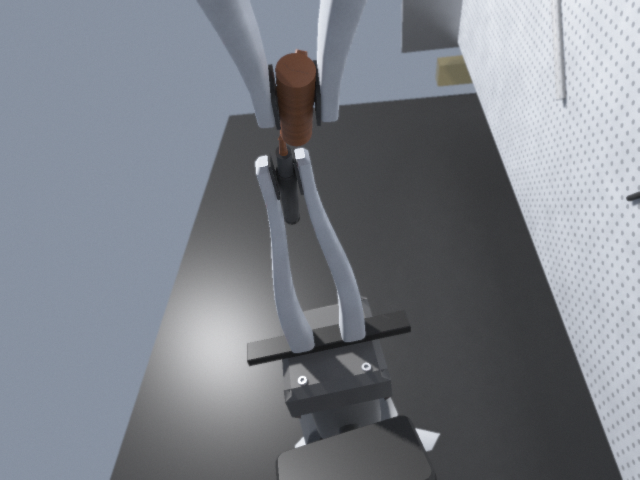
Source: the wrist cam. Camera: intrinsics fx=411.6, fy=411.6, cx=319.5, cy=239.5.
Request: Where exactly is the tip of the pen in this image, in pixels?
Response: (281, 137)
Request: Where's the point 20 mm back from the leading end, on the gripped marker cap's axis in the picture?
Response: (295, 95)
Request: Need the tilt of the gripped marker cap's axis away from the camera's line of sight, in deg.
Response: 30
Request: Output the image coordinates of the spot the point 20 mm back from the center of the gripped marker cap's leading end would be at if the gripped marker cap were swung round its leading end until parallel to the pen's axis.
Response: (293, 95)
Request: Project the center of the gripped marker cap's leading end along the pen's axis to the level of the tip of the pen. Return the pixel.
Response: (296, 135)
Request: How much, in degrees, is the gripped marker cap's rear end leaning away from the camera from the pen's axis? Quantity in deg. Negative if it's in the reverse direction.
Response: 0
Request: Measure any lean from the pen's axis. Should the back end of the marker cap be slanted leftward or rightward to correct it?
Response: It should be slanted leftward.
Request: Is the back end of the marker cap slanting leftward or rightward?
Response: It slants rightward.
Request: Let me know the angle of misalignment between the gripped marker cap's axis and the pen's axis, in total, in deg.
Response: 2
